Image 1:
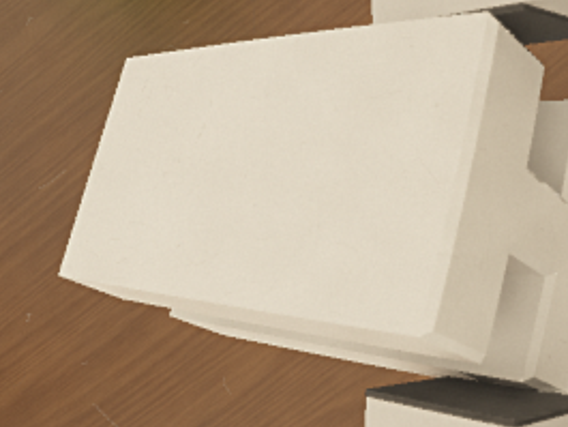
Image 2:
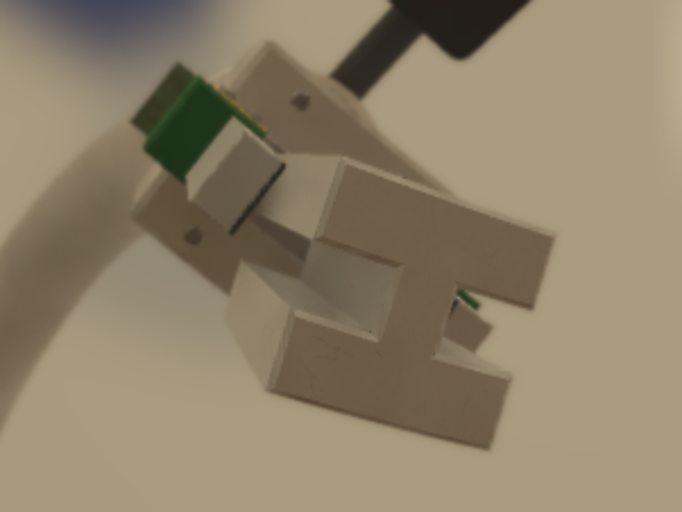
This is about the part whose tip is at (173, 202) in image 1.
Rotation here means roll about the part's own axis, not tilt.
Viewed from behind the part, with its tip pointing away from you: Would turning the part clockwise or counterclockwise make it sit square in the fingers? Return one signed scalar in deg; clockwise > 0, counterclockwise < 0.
-19
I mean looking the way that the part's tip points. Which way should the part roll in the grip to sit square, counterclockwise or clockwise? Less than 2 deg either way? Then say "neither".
Counterclockwise
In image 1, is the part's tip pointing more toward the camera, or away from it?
Away
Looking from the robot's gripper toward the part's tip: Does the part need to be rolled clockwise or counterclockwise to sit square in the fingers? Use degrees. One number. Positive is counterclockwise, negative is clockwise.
19
